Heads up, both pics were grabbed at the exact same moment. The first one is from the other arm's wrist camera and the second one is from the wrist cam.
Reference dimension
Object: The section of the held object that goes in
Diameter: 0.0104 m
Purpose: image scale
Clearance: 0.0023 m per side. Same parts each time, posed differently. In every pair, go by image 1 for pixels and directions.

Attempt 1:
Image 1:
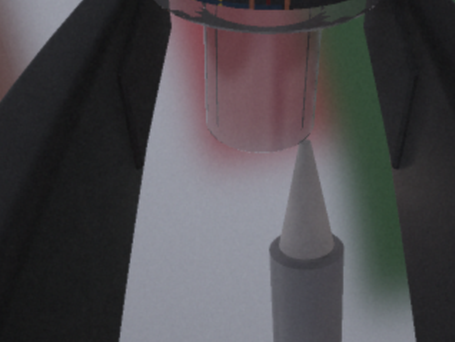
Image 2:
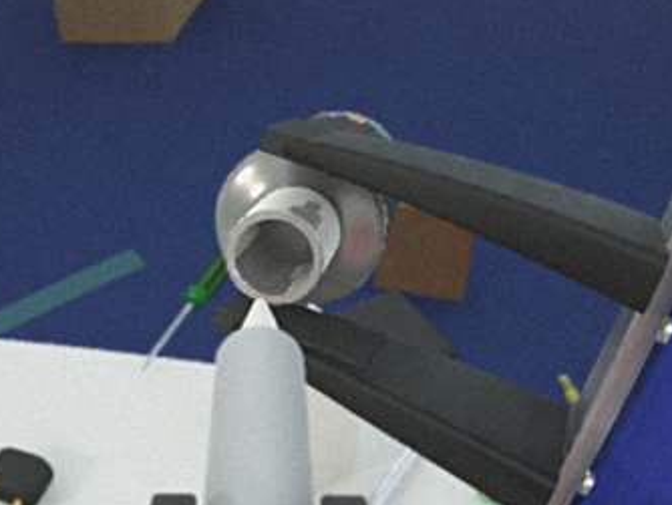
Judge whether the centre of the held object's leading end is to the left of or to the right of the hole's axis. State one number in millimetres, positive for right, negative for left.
8.0
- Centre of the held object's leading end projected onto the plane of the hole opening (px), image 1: (306, 123)
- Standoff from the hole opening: 4.1 mm

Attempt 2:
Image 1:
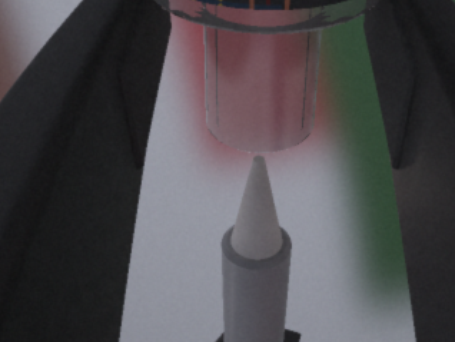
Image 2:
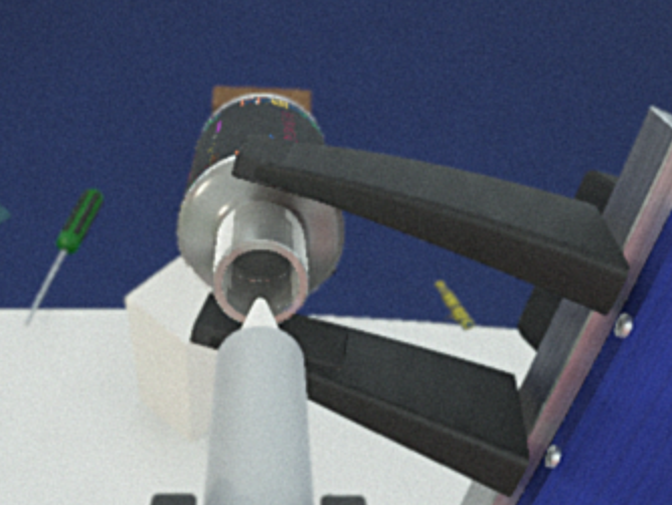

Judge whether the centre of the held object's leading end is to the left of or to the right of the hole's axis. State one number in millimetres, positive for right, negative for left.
0.0
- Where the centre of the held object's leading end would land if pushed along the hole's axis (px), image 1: (260, 120)
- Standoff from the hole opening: 8.7 mm

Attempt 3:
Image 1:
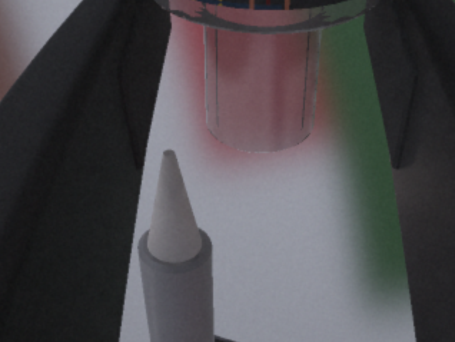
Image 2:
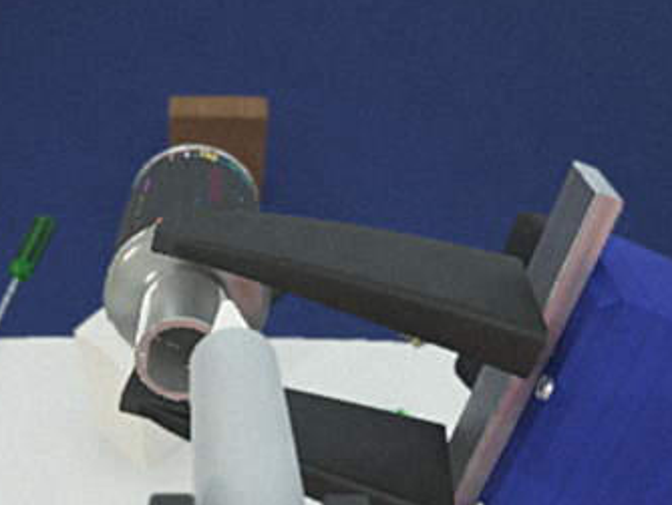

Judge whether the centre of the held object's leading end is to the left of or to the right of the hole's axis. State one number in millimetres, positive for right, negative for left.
-15.7
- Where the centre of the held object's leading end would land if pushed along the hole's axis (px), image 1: (167, 136)
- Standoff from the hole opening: 3.6 mm

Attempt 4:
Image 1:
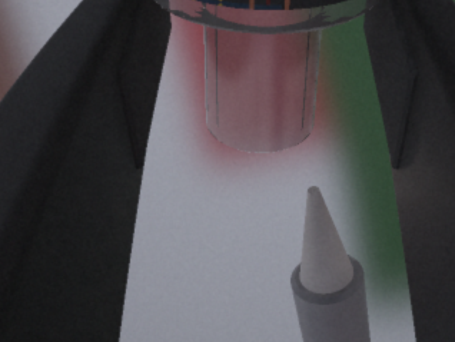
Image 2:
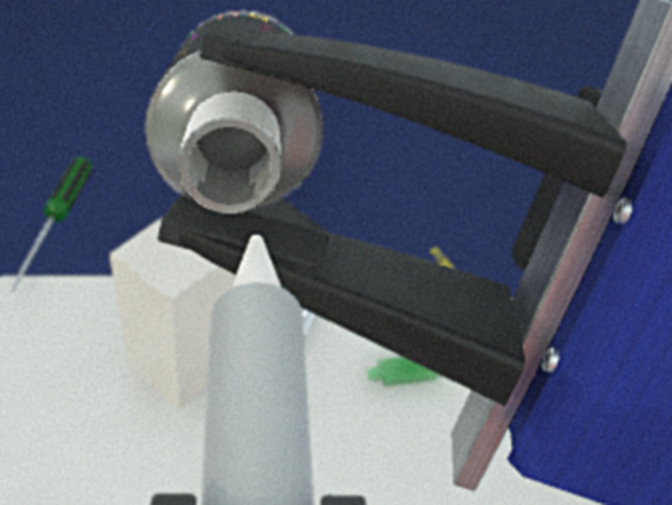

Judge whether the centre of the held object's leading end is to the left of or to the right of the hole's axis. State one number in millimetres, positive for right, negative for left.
9.9
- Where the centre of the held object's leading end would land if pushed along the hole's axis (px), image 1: (317, 148)
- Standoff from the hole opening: 9.3 mm

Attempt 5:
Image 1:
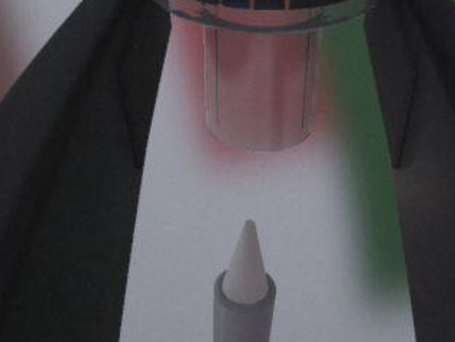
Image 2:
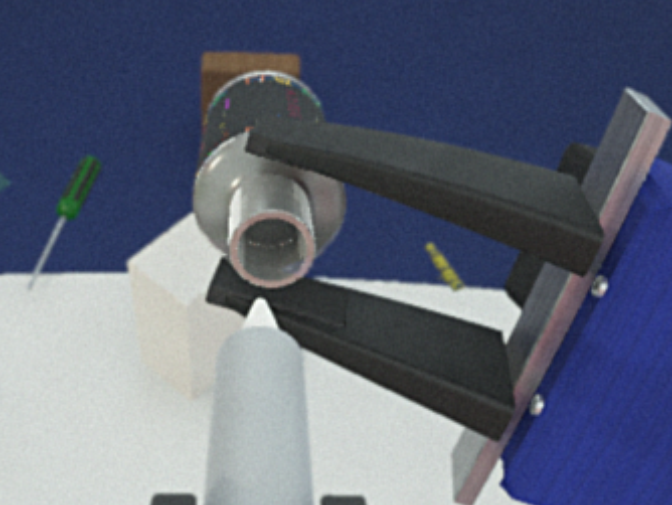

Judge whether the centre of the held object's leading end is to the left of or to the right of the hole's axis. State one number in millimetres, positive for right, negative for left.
-1.4
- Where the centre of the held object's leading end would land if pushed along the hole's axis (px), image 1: (252, 109)
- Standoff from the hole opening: 28.9 mm

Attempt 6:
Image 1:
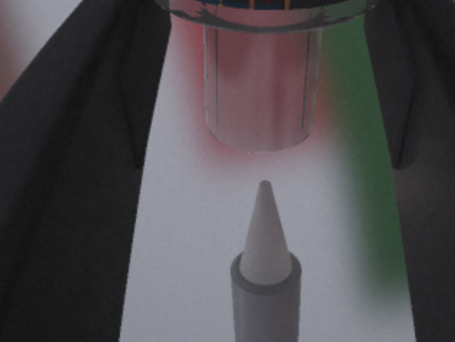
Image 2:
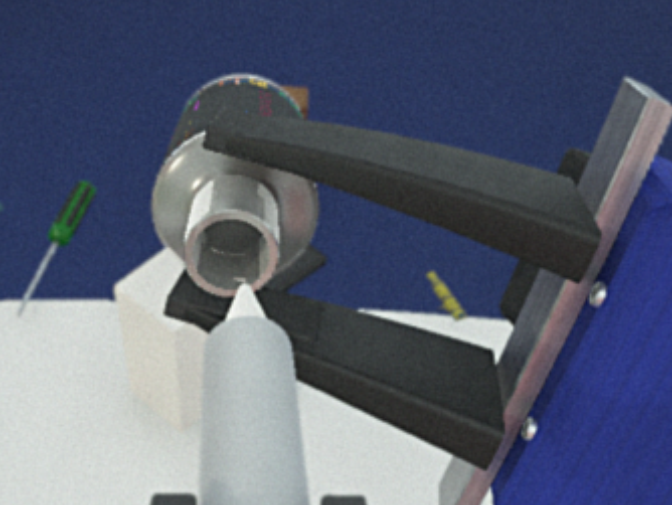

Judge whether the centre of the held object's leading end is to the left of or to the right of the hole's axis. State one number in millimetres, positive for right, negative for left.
1.3
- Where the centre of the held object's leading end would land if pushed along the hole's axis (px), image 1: (267, 132)
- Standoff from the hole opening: 11.8 mm
